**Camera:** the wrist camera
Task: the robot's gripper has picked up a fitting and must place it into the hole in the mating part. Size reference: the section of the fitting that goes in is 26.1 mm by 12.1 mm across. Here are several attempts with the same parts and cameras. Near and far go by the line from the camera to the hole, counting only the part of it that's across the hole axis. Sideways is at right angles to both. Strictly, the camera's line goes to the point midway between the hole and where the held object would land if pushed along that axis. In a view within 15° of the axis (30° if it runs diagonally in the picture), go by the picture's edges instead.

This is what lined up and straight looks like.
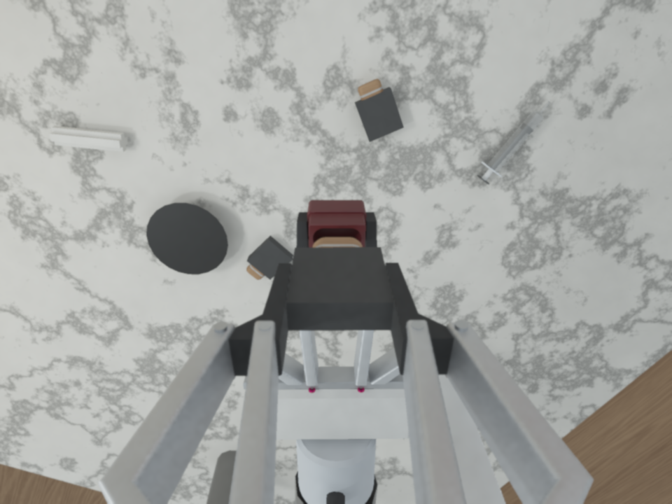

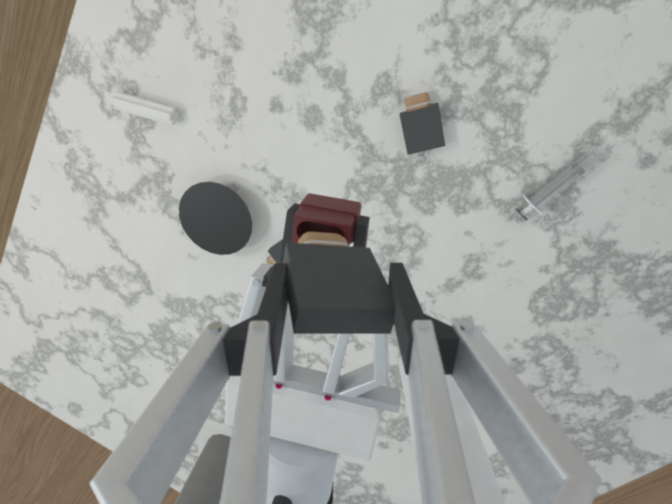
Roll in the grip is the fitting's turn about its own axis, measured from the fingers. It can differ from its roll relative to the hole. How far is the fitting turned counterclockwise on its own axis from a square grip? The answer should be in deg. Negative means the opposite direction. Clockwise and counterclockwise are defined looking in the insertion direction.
-12
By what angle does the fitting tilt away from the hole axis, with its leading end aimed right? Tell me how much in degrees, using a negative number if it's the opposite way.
-24
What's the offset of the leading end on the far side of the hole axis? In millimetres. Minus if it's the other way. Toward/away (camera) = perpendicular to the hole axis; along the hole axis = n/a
+1
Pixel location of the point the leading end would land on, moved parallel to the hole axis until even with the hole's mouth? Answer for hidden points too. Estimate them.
[323, 237]

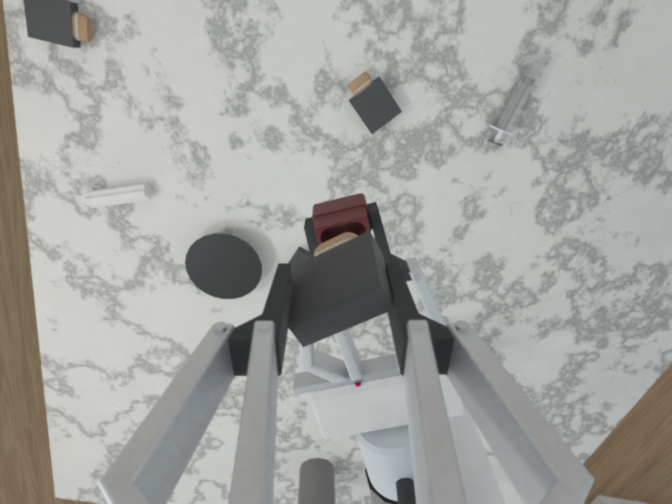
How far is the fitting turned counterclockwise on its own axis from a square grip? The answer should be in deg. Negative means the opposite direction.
+28
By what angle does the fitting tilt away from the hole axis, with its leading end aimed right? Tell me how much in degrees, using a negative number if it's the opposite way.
+1
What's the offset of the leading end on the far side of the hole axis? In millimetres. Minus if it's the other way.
-2
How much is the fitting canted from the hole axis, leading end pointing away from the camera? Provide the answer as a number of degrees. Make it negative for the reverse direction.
0
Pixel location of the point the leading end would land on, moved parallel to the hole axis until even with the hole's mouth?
[336, 232]

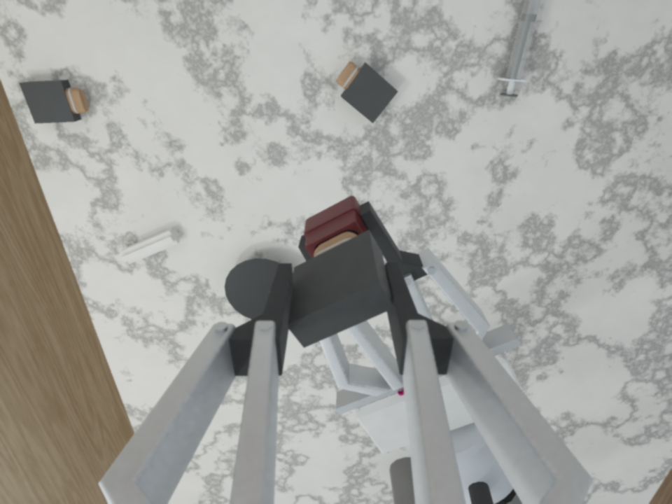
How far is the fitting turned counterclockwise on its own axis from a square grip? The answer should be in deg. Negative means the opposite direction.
+29
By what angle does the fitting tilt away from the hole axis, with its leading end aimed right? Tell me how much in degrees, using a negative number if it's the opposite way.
0
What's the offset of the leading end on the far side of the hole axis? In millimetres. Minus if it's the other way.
0
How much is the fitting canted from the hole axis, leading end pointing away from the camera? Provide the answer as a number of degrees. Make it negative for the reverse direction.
0
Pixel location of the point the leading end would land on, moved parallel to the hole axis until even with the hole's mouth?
[337, 246]

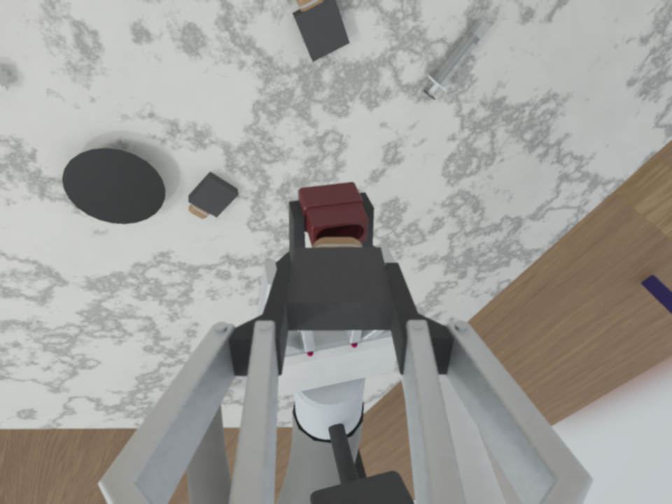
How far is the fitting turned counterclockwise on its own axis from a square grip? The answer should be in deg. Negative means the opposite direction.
0
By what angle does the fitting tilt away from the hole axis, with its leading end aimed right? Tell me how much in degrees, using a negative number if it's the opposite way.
+8
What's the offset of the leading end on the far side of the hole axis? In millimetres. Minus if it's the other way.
+1
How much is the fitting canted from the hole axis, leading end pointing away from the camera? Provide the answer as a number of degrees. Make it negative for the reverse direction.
+20
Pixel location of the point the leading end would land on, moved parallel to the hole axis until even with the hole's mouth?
[334, 238]

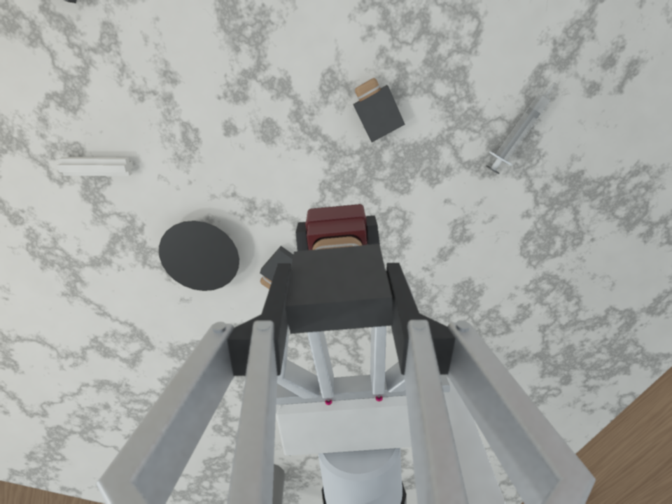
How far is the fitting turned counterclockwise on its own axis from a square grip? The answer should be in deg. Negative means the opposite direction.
+6
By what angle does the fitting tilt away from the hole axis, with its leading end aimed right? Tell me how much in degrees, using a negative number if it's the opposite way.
0
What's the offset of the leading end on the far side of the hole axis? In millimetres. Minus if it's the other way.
0
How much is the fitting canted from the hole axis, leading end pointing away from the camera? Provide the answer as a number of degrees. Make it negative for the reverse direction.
0
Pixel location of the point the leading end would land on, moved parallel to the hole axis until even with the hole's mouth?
[337, 246]

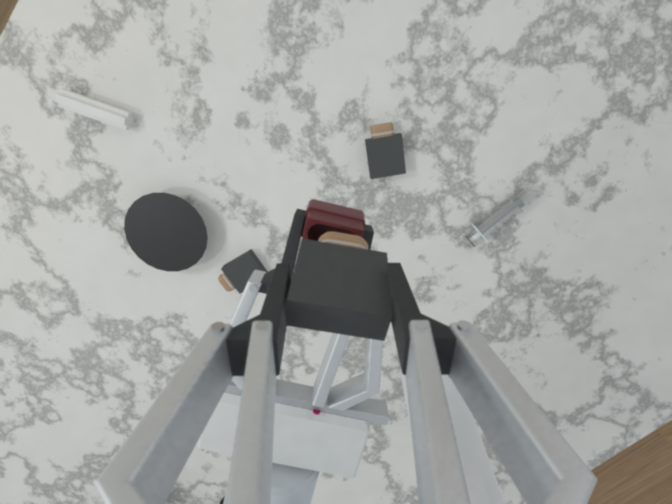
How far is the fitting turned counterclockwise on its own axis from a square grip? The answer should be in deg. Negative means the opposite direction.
-9
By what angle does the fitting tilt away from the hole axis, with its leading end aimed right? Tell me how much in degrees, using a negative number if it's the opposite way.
+2
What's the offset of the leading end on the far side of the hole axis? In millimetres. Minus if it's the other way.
+1
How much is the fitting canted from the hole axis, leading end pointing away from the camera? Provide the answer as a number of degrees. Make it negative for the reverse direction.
-12
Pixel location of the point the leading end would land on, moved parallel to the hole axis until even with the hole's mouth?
[343, 240]

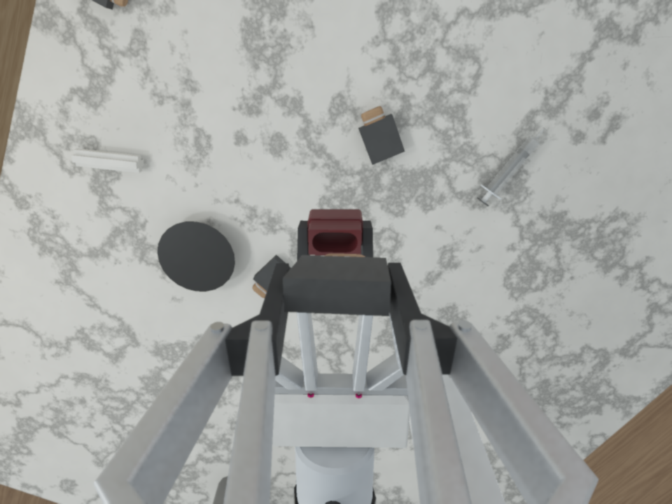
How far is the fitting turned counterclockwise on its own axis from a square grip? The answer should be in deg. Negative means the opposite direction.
-1
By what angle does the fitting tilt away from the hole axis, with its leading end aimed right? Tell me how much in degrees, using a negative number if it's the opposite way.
+4
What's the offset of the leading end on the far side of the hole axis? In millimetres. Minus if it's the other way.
+3
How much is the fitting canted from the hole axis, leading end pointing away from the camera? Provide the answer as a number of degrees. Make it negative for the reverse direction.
+14
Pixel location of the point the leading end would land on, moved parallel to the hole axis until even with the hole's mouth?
[344, 247]
